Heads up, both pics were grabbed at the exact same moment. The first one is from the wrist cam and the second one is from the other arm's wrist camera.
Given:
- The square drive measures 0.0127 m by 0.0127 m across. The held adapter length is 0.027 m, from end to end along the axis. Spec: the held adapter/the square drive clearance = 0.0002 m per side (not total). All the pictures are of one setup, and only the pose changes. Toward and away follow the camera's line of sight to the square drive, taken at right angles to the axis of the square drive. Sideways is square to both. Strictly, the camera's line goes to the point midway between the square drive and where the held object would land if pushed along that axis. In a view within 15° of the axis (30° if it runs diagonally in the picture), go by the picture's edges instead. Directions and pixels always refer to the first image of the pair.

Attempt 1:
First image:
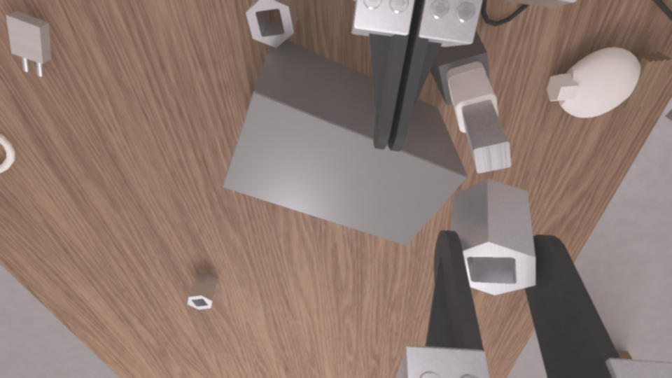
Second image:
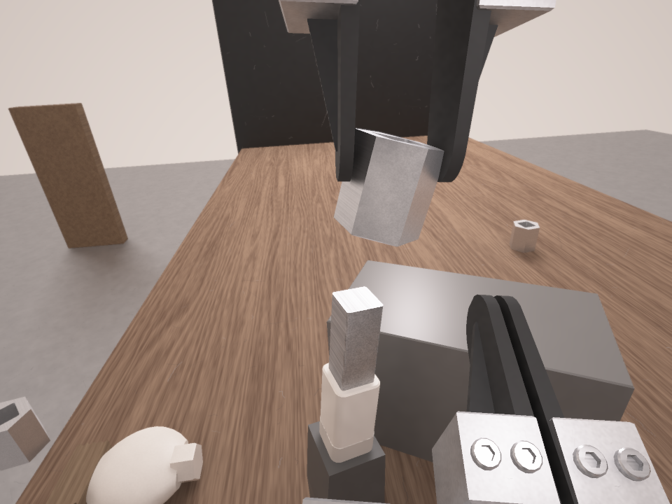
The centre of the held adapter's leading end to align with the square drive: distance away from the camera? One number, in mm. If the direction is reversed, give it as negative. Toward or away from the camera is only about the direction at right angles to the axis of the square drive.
-1.4
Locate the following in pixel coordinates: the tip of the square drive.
(492, 158)
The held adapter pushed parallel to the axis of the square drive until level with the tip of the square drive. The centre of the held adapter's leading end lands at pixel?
(478, 165)

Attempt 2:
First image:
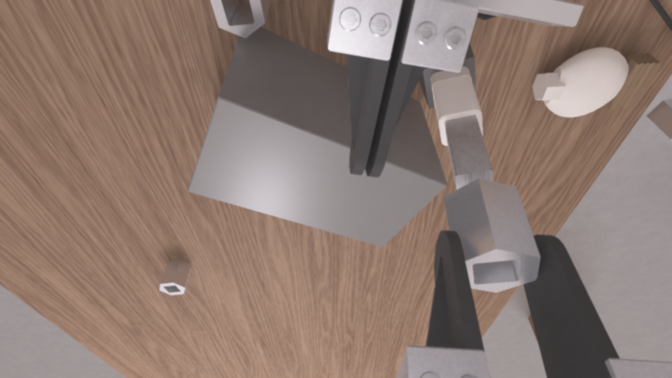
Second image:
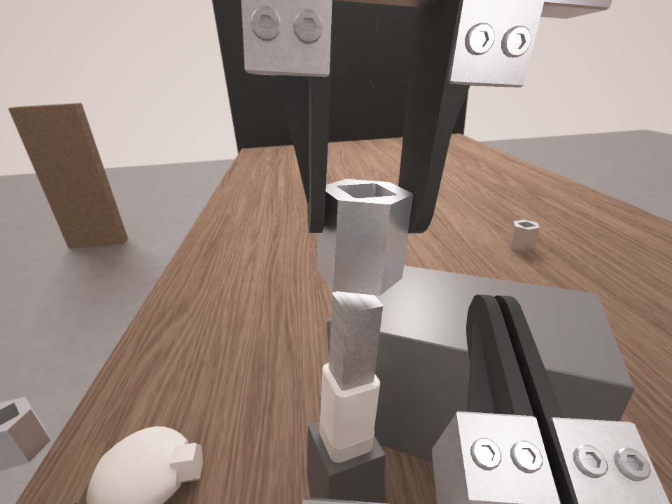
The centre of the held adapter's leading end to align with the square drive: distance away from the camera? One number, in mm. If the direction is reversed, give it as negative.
0.0
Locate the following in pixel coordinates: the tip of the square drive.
(474, 184)
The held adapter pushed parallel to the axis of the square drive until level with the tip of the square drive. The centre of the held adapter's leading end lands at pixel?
(474, 184)

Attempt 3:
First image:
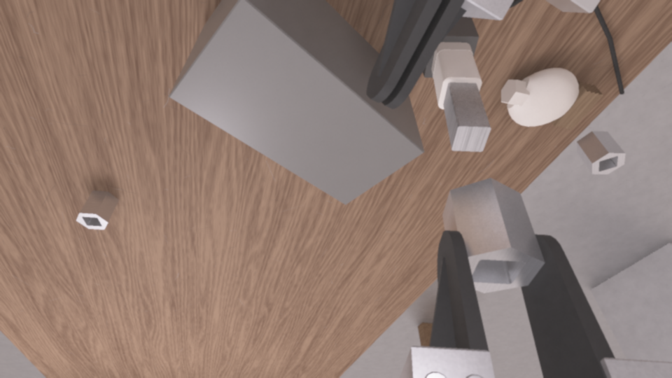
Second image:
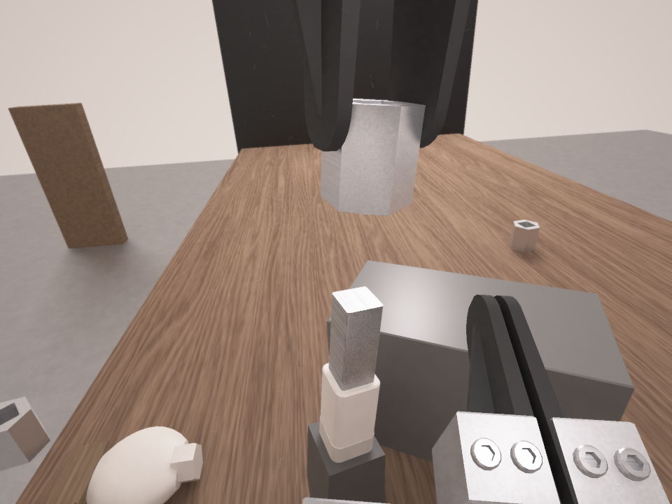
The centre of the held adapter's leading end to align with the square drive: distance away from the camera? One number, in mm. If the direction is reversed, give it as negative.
-1.9
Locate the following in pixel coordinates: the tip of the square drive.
(470, 139)
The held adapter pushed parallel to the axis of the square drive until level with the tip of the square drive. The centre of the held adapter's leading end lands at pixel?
(465, 144)
